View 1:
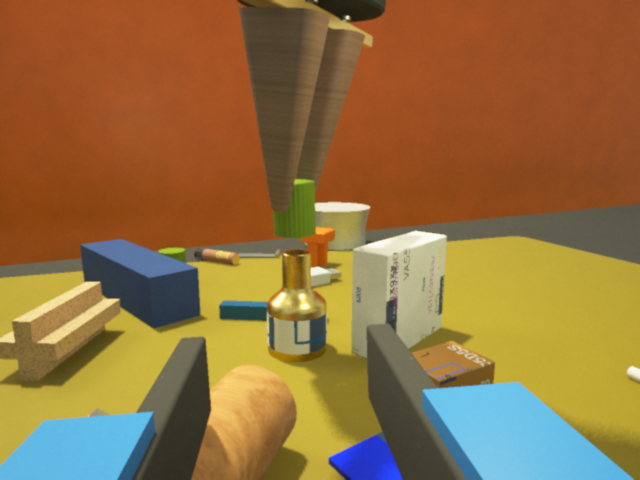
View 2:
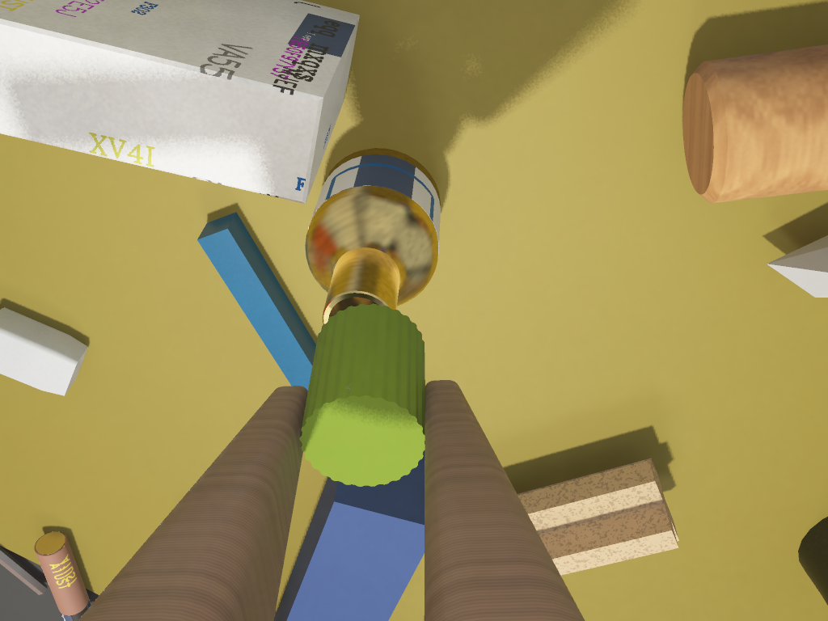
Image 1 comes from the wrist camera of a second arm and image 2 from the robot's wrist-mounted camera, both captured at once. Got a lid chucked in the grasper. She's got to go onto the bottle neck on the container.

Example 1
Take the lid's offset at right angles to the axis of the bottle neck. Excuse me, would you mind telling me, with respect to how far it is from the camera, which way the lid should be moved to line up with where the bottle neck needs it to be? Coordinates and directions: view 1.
Farther from the camera

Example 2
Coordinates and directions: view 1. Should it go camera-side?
No.

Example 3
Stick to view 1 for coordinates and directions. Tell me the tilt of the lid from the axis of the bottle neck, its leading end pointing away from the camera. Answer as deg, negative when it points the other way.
+2

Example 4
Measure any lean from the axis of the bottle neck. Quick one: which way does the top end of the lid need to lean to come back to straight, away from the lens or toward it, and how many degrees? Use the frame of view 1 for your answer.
Away from the lens, 2°

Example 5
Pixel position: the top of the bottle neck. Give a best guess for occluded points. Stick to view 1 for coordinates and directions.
(296, 252)

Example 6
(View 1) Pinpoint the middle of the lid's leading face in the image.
(295, 233)

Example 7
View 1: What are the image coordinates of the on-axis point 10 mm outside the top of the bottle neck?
(296, 231)

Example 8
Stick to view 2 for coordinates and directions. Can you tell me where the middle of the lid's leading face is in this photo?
(370, 348)

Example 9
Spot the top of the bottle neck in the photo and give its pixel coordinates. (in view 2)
(358, 321)

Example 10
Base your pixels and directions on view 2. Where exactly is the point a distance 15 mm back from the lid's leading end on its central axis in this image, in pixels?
(366, 404)

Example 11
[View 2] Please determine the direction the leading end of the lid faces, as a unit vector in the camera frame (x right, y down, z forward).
[0.00, -0.57, 0.82]

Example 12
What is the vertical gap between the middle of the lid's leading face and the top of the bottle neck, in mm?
10.1

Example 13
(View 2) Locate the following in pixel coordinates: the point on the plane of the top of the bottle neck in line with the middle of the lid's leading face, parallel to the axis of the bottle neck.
(375, 316)

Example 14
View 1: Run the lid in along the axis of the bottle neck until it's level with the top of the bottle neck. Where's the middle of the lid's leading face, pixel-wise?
(295, 254)

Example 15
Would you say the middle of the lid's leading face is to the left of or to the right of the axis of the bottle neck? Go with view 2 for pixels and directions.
Right

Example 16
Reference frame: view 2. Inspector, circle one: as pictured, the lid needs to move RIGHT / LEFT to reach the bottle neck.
Left
